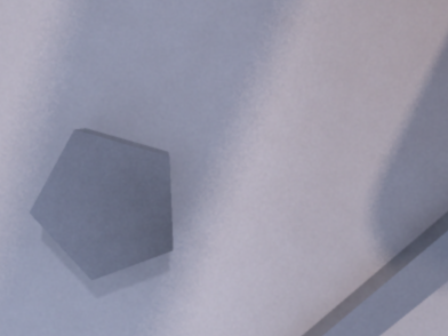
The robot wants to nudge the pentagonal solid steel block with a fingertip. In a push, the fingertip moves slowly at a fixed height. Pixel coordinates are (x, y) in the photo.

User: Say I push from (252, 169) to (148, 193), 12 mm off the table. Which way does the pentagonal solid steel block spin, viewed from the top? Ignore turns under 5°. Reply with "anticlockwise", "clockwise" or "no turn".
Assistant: no turn
